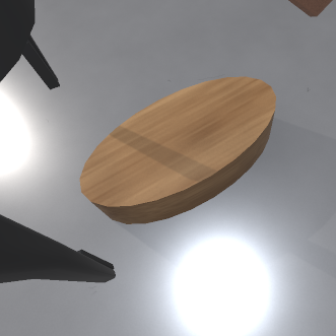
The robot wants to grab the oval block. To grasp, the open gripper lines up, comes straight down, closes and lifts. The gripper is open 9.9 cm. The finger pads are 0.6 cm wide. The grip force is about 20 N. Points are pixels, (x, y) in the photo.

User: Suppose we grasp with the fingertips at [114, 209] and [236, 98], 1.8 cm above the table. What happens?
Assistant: A finger hits the oval block on the way in.
